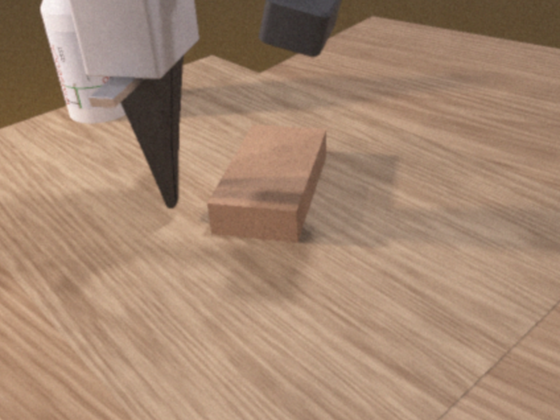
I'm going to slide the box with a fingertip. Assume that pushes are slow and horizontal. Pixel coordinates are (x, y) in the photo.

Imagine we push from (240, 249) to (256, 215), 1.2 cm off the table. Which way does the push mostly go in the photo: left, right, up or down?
up

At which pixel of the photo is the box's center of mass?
(272, 177)

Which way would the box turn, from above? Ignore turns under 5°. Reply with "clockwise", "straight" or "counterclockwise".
straight
